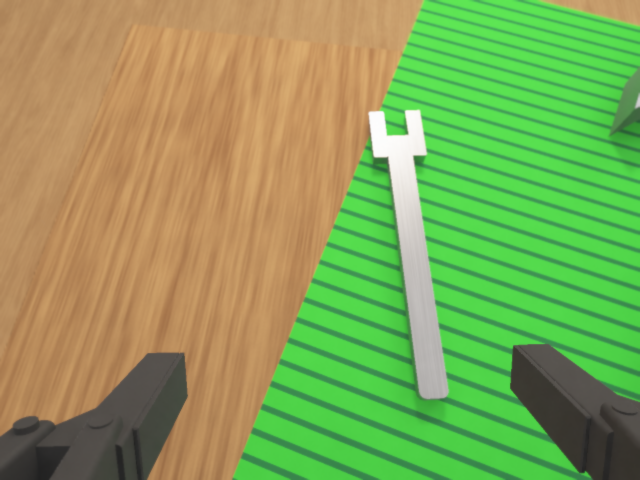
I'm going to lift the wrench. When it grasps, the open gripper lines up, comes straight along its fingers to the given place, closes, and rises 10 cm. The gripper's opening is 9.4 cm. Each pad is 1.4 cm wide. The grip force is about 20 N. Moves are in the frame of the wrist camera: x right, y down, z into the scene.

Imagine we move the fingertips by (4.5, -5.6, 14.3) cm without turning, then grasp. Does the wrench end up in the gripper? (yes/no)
yes

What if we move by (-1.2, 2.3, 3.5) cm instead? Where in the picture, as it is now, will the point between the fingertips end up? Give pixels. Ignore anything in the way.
(311, 406)

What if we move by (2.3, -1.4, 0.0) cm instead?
(429, 321)
